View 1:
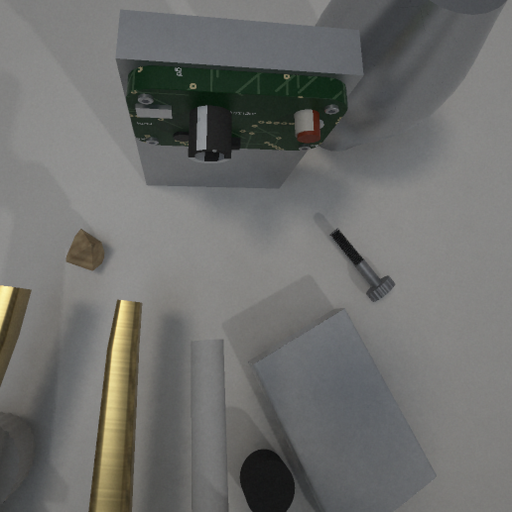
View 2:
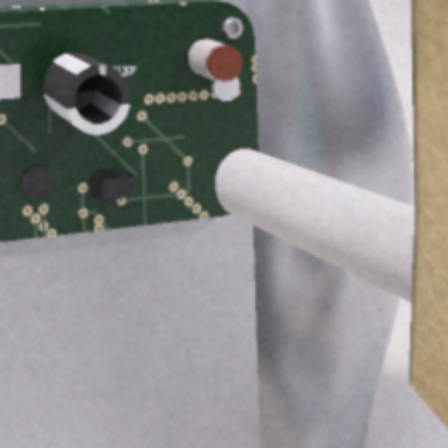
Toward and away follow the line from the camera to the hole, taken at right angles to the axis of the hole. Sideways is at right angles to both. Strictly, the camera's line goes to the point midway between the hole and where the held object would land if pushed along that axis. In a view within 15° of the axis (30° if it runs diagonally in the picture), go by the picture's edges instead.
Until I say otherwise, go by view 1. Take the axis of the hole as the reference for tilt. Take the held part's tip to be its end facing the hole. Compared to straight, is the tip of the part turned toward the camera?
No

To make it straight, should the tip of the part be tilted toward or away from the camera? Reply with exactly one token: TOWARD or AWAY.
TOWARD

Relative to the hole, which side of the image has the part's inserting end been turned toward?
Left

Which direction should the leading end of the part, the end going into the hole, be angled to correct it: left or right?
right
